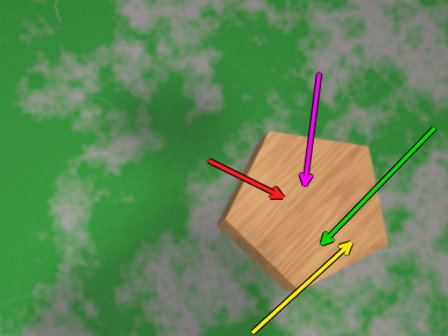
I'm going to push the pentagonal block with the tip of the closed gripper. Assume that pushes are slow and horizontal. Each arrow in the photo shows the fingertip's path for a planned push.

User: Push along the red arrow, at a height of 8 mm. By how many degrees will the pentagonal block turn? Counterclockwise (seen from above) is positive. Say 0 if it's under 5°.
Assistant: 0
